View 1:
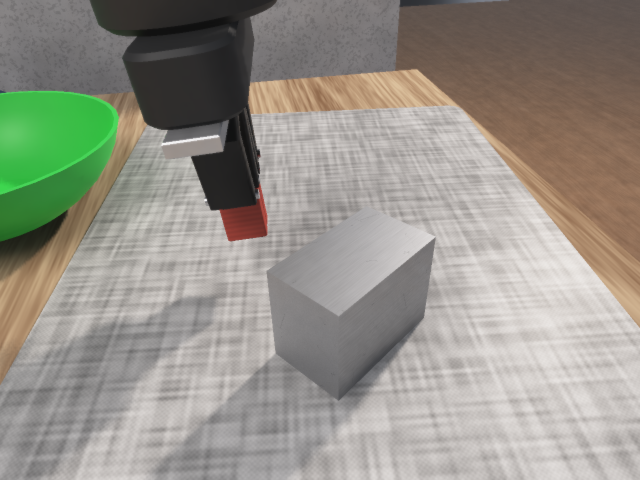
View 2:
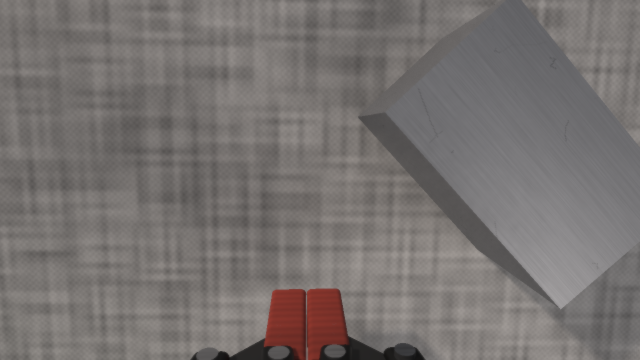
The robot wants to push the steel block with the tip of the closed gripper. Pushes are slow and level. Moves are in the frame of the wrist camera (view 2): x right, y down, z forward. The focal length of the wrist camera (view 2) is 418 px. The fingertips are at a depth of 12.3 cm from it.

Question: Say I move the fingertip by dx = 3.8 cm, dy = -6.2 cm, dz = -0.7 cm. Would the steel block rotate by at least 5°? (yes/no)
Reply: yes

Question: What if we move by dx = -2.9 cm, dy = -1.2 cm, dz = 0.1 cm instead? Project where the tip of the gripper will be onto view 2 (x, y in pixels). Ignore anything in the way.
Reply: (209, 278)

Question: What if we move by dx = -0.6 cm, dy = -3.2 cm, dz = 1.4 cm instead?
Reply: (288, 207)
